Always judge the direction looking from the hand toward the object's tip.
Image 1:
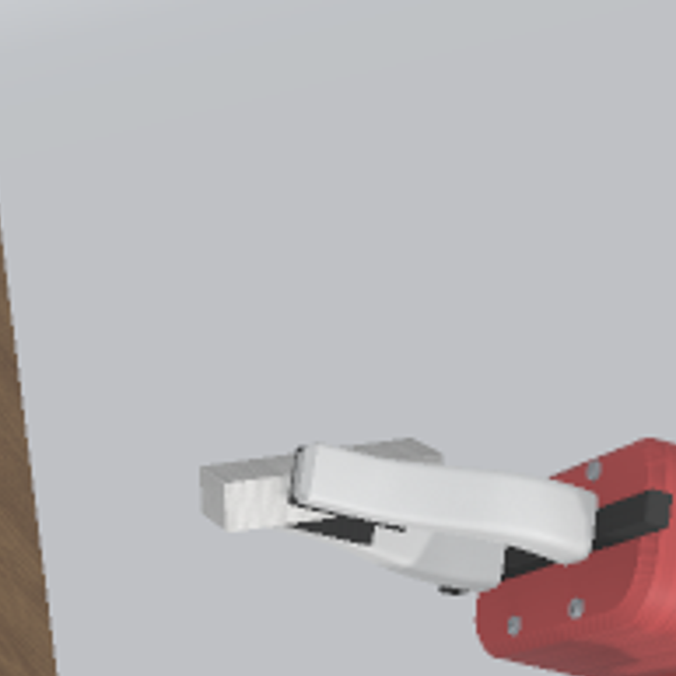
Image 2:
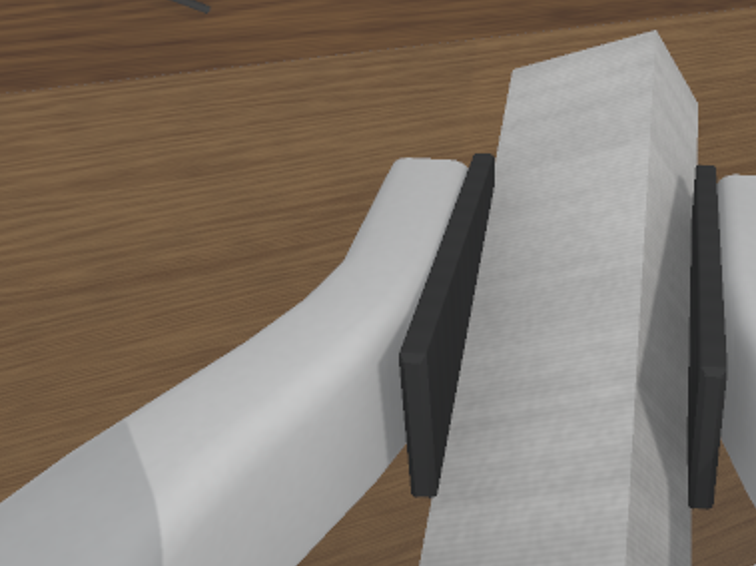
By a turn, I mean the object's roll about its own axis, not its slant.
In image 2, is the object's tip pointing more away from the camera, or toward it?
away
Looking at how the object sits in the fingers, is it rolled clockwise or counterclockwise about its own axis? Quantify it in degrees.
counterclockwise, 25 degrees
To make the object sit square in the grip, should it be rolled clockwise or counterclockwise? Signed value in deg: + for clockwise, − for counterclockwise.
25
